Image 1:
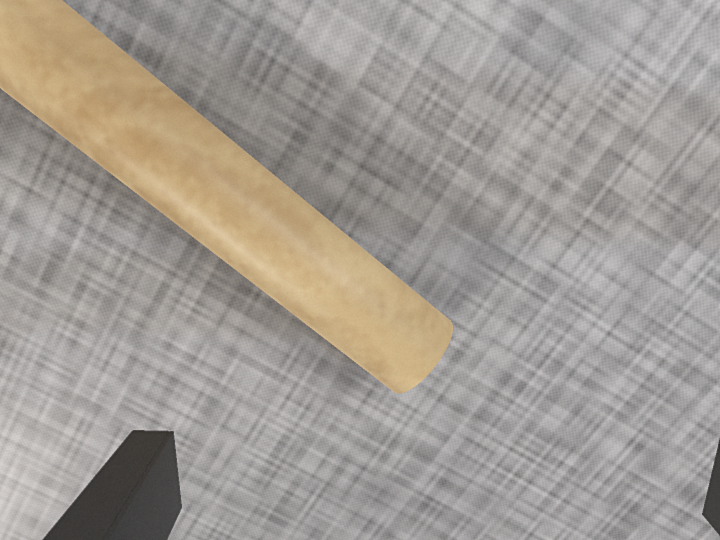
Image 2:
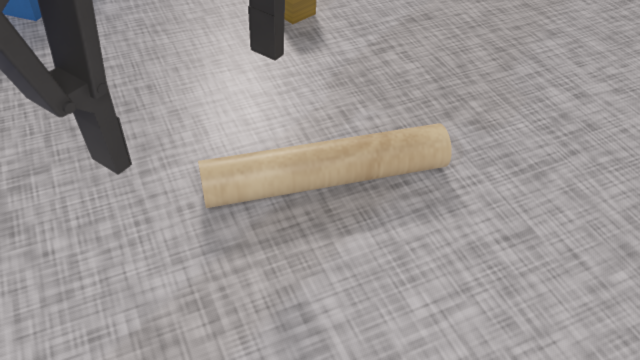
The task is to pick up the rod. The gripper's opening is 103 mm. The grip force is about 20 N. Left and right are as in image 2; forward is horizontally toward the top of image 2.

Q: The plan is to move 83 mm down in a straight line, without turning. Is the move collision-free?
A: No
